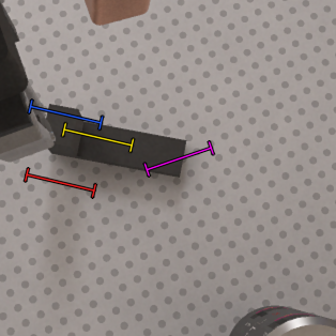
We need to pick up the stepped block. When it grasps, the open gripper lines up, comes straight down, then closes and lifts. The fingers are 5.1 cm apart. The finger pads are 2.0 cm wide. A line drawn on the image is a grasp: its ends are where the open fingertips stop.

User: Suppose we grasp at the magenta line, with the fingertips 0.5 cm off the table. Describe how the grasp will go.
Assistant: A finger hits the stepped block on the way in.
